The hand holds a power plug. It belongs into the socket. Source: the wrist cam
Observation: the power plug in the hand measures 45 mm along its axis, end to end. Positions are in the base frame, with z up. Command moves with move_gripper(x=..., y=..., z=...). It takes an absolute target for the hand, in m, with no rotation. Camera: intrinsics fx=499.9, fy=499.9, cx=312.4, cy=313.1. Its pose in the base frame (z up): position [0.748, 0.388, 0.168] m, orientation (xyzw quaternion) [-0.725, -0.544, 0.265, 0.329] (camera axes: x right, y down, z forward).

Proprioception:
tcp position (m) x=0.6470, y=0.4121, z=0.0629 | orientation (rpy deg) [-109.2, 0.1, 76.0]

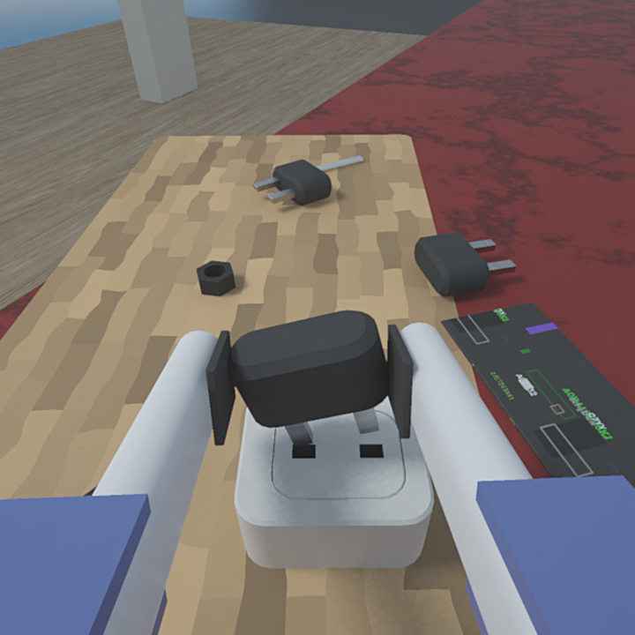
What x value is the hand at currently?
0.6470 m
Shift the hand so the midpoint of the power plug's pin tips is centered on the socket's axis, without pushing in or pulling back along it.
move_gripper(x=0.6509, y=0.4112, z=0.0629)
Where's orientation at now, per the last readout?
[-109.2, 0.1, 76.0]
